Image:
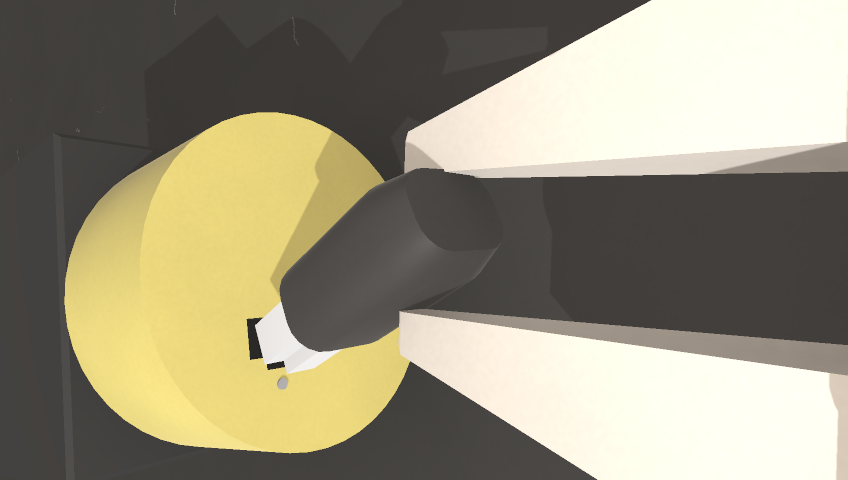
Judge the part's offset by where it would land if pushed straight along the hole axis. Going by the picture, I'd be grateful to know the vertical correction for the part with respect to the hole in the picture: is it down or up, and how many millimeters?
Up, 1.0 mm
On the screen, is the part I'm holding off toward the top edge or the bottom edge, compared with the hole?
bottom
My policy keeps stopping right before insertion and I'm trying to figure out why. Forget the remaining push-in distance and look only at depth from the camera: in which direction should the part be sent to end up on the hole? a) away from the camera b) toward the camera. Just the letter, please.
a
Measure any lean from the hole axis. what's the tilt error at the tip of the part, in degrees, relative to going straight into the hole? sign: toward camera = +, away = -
-9°
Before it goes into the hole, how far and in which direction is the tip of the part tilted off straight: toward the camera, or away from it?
9° away from the camera
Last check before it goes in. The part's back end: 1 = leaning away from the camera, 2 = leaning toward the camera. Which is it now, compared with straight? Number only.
2
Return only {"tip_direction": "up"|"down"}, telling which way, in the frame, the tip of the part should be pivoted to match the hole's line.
{"tip_direction": "up"}
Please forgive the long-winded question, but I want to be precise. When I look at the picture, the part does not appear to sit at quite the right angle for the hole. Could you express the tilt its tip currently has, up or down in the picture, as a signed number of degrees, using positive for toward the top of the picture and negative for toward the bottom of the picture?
-16°
